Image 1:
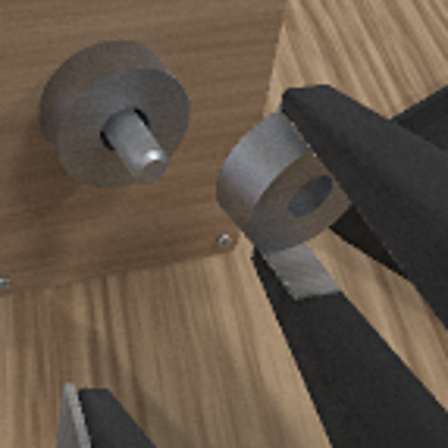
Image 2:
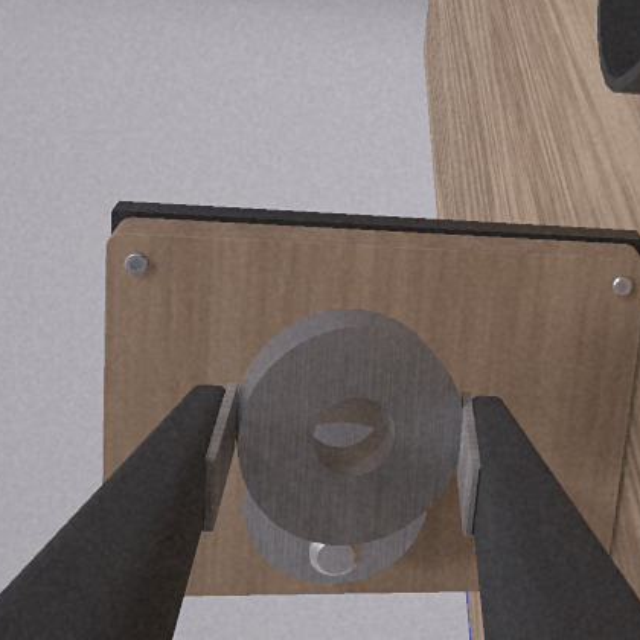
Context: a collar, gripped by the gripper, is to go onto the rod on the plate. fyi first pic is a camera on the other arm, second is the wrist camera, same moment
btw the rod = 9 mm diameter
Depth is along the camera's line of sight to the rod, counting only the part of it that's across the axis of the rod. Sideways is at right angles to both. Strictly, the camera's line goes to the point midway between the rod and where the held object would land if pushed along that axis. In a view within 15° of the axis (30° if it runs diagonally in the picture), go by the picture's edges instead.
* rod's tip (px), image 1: (153, 171)
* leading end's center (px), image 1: (275, 159)
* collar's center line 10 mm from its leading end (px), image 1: (301, 187)
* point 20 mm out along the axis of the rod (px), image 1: (191, 225)
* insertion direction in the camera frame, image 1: [-0.37, -0.55, 0.75]
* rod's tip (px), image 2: (335, 557)
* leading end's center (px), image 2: (343, 410)
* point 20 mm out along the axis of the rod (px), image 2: (333, 633)
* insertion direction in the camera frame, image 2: [-0.19, -0.25, 0.95]
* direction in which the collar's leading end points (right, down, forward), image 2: [-0.32, -0.10, 0.94]
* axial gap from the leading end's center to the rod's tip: 3.5 mm
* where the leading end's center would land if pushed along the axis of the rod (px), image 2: (343, 400)
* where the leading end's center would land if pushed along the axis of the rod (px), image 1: (268, 150)

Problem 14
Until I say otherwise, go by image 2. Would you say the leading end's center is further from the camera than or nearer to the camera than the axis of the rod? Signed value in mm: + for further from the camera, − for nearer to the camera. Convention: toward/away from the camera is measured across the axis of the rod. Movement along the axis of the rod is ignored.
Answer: -29.4

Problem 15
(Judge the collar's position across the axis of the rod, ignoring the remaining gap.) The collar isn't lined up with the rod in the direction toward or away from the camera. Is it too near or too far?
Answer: Too near

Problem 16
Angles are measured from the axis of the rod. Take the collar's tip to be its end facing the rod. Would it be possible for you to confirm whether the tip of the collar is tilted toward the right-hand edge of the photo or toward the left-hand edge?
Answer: It is tilted toward the left-hand edge.

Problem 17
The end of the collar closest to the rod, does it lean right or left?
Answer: It leans left.

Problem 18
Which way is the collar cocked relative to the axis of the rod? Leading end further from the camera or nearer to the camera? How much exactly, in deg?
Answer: further, 9.1 degrees

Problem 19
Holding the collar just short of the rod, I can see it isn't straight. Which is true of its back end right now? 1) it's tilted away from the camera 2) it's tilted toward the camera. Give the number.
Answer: 2

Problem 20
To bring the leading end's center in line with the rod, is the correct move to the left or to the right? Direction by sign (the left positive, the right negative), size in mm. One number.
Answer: 0.6

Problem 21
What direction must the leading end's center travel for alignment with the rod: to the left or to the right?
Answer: left

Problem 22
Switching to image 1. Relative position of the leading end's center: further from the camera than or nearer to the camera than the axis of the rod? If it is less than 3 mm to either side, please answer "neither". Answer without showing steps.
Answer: further

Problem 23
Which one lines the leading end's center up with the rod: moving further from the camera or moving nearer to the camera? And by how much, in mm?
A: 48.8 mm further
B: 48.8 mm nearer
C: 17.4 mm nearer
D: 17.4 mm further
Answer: C

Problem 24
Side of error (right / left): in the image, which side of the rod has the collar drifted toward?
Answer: Right

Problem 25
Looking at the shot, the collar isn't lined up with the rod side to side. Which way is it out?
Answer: Right
